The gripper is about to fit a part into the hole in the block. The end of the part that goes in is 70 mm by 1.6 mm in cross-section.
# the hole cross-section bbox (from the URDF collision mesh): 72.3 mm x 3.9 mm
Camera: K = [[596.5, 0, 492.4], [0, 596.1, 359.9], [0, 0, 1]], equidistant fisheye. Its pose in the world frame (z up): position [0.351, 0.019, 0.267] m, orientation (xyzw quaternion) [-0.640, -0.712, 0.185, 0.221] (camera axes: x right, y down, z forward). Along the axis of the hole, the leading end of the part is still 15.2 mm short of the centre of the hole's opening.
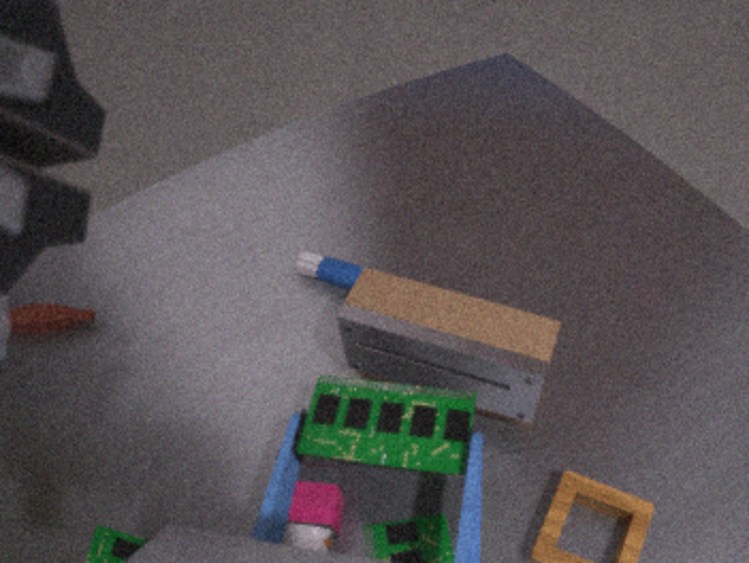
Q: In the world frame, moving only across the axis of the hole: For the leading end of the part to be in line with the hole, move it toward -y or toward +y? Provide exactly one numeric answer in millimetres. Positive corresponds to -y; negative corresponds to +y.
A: -10.7
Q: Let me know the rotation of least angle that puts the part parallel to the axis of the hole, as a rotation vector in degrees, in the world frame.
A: [0, 1, -11]
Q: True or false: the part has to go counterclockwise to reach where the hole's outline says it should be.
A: False.
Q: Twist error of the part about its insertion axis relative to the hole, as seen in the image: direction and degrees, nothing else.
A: counterclockwise 2.3°
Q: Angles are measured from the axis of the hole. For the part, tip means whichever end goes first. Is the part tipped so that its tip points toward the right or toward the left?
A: Its tip points toward the left.
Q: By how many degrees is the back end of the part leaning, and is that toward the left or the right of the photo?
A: 10.0°, toward the right.
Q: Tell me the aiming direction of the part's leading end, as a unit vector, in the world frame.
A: [-1.00, 0.02, -0.01]
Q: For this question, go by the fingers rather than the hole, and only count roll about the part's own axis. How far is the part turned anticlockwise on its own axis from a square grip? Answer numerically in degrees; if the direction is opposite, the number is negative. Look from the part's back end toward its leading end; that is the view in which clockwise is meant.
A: -1.6
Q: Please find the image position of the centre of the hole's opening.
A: (431, 365)
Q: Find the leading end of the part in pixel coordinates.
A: (396, 384)
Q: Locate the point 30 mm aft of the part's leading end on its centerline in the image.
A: (382, 446)
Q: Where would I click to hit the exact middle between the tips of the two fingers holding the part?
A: (387, 425)
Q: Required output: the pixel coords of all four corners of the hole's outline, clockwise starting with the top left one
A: (357, 340), (510, 386), (509, 390), (357, 345)
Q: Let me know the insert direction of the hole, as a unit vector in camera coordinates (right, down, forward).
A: [0.28, -0.79, 0.54]
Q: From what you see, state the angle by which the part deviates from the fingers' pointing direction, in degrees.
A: 0.0 degrees
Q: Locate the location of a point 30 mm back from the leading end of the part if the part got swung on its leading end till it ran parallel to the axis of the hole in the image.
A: (369, 443)
